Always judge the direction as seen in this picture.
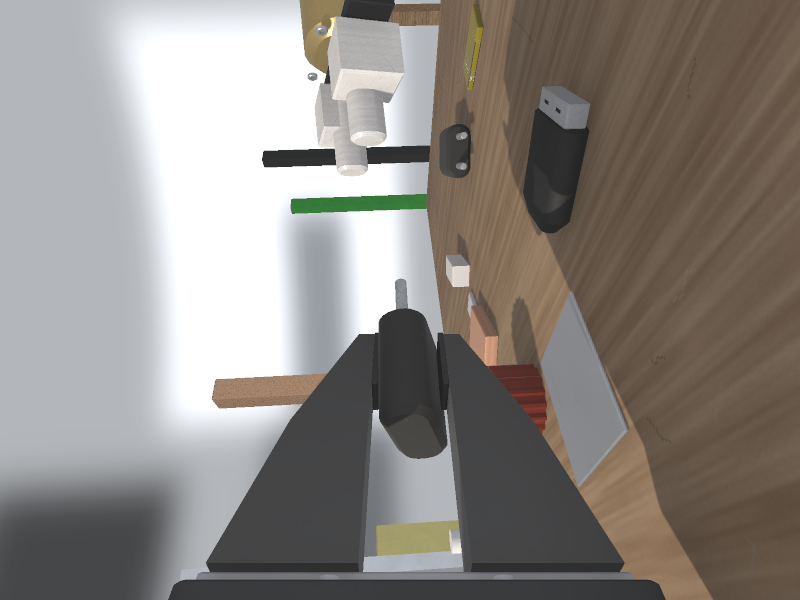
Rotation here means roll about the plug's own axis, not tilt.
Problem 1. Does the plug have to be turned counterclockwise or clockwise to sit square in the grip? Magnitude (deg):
15.1° clockwise
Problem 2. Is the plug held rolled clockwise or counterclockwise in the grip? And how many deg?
15.1° counterclockwise
